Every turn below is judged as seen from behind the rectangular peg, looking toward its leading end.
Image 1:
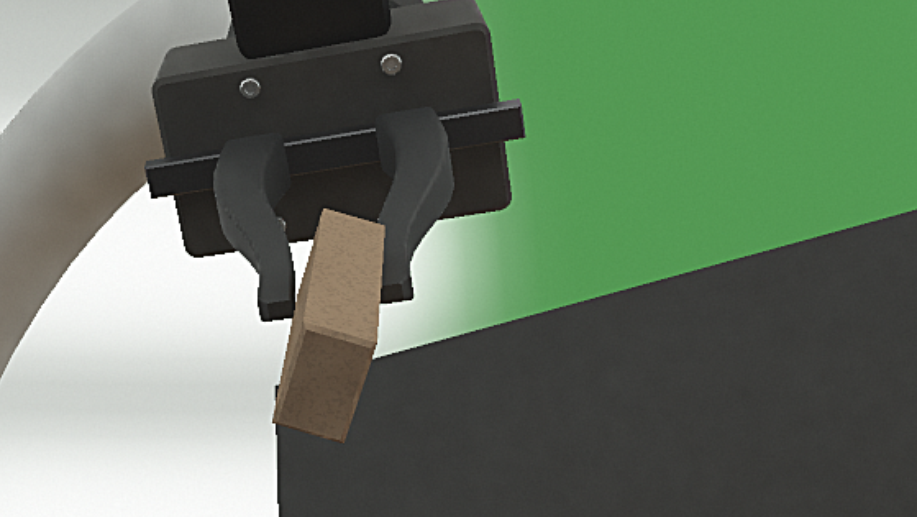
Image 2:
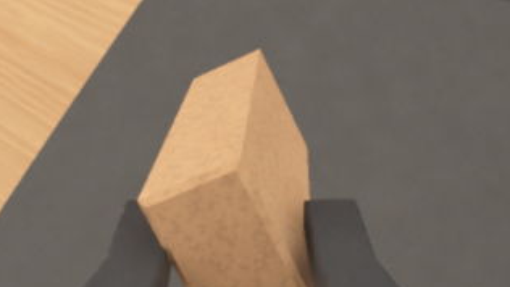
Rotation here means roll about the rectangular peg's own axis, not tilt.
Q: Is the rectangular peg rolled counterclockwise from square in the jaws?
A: Yes
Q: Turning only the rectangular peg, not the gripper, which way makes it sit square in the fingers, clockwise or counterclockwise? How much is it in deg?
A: Clockwise, 25°
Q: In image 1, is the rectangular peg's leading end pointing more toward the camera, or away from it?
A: Toward
